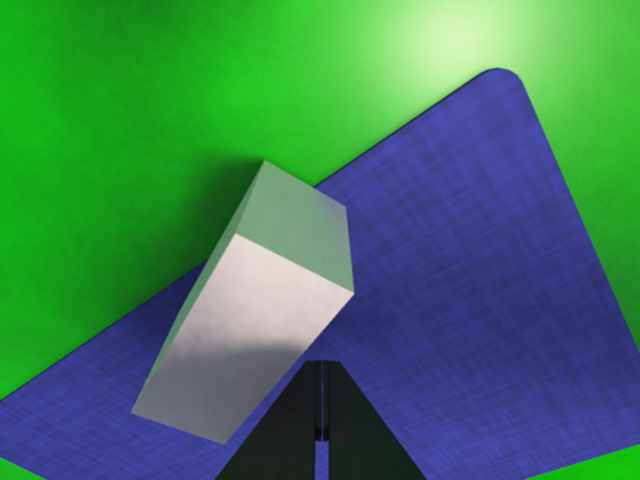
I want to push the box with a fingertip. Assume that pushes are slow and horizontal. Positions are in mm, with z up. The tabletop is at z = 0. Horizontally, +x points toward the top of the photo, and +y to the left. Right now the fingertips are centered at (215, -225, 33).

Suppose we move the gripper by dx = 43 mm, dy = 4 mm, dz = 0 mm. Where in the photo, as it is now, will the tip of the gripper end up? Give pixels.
(311, 268)

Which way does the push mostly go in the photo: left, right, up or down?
up

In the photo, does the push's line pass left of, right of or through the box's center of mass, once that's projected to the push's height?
Right of it

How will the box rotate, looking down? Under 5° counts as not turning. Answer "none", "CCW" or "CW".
CCW

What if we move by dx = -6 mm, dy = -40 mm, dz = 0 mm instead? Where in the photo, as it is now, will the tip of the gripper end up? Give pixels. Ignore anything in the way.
(430, 377)

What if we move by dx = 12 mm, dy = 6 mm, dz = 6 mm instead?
(304, 355)
